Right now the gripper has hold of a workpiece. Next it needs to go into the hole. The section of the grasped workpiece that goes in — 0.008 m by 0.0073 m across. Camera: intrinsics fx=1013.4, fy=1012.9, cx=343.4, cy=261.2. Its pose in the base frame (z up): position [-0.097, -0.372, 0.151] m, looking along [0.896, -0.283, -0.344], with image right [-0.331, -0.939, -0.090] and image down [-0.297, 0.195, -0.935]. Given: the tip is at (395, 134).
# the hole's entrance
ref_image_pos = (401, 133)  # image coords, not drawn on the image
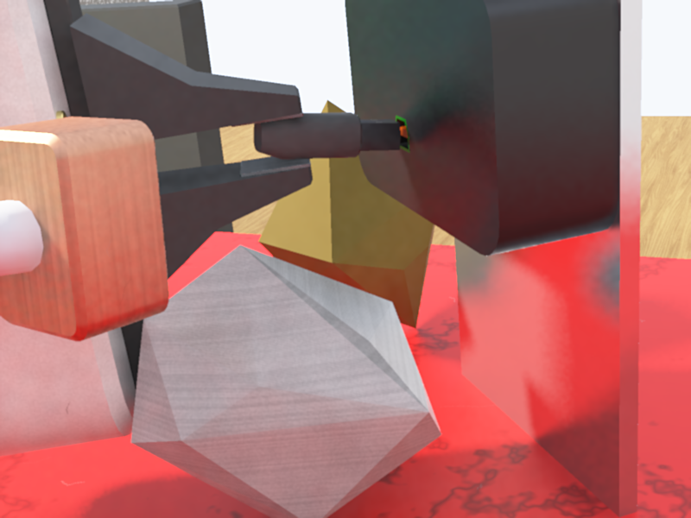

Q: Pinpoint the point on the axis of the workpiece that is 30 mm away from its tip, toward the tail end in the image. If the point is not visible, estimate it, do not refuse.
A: (290, 135)
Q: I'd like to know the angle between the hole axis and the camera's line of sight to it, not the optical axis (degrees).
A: 69°
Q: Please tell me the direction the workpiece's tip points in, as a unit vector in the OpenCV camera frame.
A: [0.94, -0.06, 0.34]
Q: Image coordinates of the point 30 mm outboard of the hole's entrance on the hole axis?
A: (298, 151)
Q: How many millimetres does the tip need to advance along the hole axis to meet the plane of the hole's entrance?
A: 1.9 mm
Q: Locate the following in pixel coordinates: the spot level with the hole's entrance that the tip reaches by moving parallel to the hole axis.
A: (401, 133)
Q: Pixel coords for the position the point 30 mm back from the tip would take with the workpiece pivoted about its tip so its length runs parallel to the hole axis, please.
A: (291, 152)
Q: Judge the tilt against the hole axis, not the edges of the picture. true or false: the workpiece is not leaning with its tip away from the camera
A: false
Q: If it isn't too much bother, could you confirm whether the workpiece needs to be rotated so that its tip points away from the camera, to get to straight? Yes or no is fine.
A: No
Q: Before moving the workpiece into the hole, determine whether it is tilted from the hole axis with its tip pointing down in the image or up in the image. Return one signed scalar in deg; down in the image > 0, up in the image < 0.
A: 8
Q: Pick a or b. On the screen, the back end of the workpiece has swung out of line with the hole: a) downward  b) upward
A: b
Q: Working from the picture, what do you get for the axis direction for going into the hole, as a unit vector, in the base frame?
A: [0.00, -1.00, 0.00]
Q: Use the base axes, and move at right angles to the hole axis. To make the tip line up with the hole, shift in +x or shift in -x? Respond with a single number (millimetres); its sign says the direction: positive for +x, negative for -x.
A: -0.1
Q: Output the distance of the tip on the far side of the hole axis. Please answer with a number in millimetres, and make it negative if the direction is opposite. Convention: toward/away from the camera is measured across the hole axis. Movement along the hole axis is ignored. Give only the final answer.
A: 0.1
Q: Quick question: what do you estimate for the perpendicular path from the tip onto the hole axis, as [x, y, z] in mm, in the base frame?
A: [-0.1, 0.0, -0.1]
